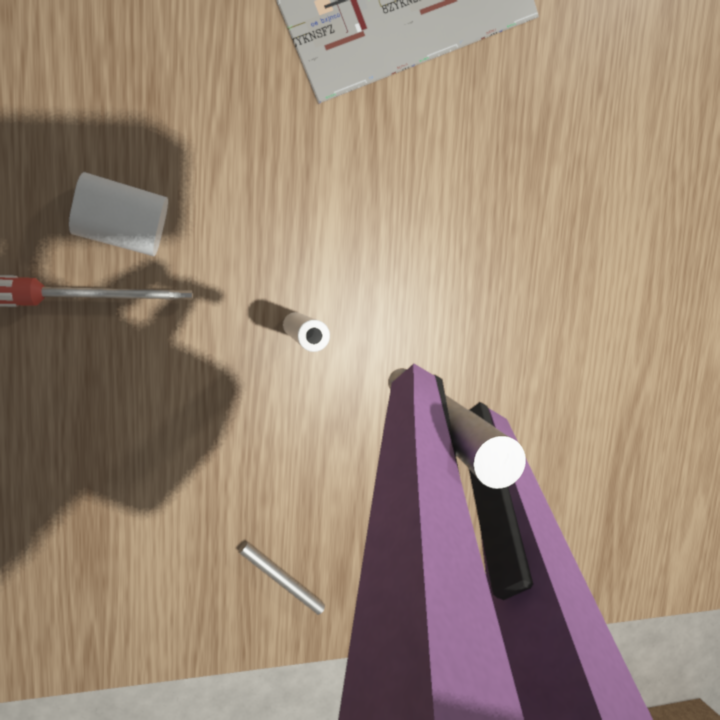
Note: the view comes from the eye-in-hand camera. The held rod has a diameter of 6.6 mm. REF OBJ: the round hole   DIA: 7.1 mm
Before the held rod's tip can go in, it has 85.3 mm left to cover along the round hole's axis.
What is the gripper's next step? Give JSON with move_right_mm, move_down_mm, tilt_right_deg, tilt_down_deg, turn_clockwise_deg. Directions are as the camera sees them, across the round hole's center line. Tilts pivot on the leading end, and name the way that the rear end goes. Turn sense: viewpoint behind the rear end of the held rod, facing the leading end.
{"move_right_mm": -7.0, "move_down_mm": -2.7, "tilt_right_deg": 7, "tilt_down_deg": 1, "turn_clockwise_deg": 0}

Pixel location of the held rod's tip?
(401, 381)

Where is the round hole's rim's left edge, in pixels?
(305, 336)

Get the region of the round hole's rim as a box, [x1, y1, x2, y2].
[305, 327, 322, 344]

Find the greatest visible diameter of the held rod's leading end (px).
28

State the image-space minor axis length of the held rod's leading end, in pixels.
26

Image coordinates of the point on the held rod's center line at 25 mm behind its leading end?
(429, 404)

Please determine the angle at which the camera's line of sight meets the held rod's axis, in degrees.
16

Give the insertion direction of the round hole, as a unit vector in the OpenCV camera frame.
[-0.25, -0.14, 0.96]

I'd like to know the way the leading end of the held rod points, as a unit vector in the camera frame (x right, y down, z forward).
[-0.13, -0.13, 0.98]

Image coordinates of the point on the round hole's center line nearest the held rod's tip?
(373, 371)

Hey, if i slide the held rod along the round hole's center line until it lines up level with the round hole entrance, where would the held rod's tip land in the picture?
(331, 342)
